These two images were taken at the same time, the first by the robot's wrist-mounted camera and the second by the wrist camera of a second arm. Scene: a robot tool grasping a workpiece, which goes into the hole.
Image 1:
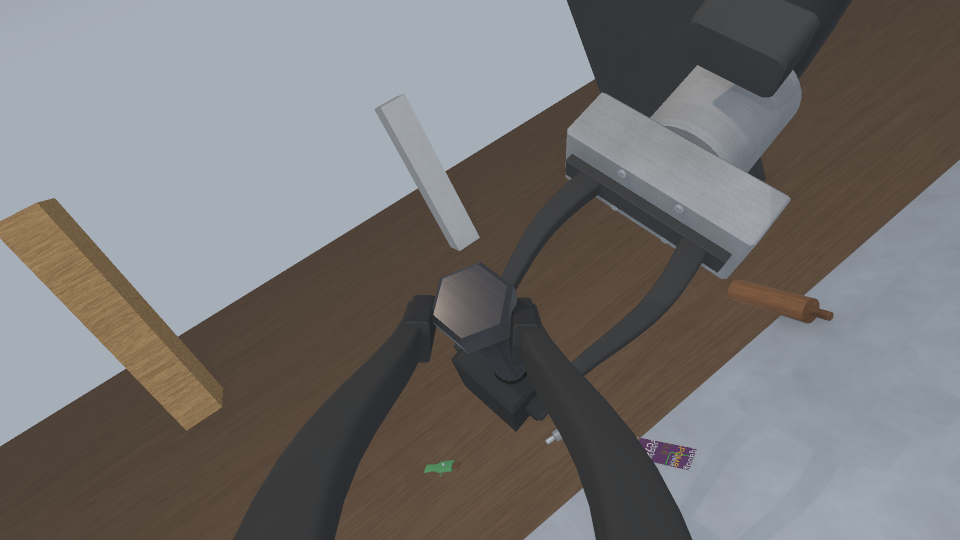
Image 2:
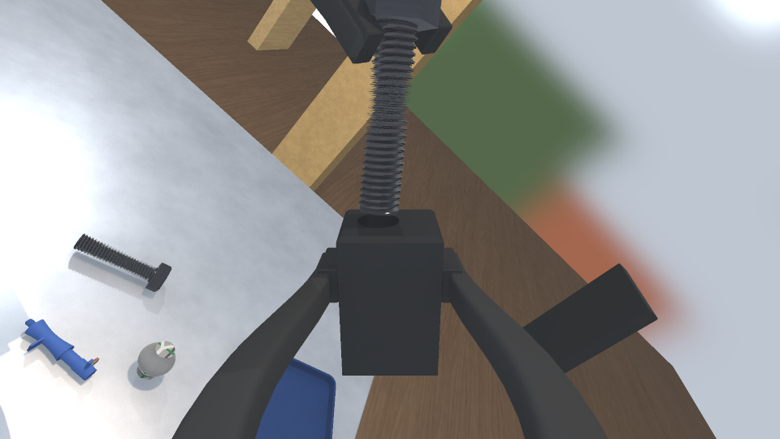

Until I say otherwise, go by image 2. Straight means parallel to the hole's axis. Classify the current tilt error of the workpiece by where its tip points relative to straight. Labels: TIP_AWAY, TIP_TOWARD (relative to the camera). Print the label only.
TIP_TOWARD

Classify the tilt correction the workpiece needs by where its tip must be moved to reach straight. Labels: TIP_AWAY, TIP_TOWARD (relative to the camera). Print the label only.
TIP_AWAY

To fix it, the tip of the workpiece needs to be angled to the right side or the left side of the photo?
It needs to be angled to the right side.

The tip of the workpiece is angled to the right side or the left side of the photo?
It is angled to the left side.
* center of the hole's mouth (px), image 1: (510, 366)
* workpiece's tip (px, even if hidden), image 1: (510, 364)
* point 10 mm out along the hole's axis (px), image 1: (510, 360)
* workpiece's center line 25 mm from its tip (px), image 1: (500, 348)
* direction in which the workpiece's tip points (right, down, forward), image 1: [0.22, 0.42, 0.88]
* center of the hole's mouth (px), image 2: (378, 220)
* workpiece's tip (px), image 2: (378, 210)
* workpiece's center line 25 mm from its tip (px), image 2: (384, 145)
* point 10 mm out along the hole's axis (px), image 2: (377, 195)
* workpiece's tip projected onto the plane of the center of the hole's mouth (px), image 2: (378, 220)
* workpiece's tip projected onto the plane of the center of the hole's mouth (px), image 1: (510, 366)
